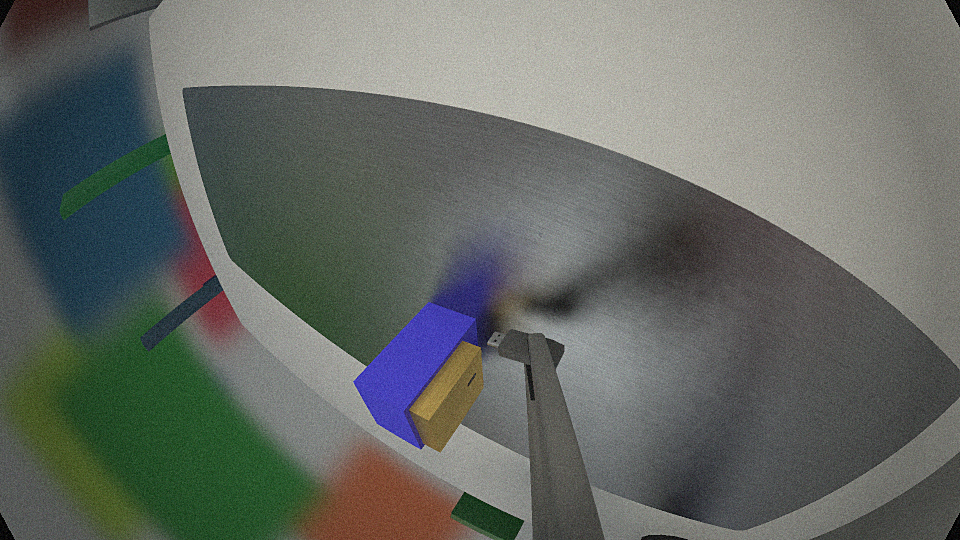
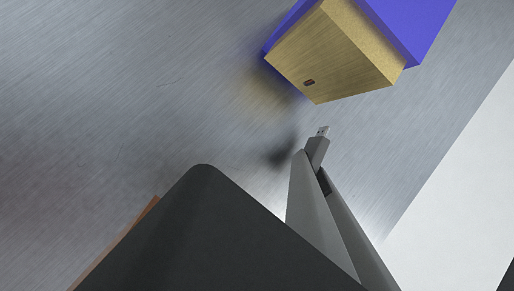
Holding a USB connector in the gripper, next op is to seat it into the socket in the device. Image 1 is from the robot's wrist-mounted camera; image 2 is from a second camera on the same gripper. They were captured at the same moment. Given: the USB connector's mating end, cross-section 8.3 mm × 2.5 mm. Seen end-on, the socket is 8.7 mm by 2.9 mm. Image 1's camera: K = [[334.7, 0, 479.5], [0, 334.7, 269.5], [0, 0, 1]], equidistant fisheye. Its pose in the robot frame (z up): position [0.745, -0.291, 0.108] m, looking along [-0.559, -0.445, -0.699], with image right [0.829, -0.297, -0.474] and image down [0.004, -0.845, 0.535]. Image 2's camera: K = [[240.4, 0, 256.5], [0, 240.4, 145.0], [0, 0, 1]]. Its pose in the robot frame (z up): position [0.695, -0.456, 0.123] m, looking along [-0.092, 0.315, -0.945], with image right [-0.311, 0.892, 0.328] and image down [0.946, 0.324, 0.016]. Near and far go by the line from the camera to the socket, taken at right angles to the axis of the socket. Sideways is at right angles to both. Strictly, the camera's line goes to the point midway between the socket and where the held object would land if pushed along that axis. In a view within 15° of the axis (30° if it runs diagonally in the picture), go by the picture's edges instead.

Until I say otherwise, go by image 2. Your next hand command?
Swing the USB connector's back end 8° left, pivoting on its tip. Shift the USB connector 18.3 mm left and 19.3 mm to the near side. Then slide it straight in.
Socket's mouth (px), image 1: (471, 379)
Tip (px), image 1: (491, 338)
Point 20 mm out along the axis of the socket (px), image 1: (507, 394)
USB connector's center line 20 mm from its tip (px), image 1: (530, 349)
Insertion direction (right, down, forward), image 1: [-0.88, -0.25, 0.41]
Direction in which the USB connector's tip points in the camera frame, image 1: [-0.85, -0.16, 0.51]
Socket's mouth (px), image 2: (308, 82)
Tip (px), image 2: (324, 127)
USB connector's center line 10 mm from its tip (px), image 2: (317, 144)
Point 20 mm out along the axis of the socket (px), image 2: (285, 117)
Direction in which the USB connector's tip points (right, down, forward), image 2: [0.44, -0.88, 0.18]
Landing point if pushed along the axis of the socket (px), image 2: (330, 117)
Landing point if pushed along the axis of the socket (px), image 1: (479, 333)
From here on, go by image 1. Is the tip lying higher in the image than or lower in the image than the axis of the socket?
Higher
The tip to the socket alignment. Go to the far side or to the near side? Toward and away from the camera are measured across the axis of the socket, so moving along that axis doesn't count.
Far side
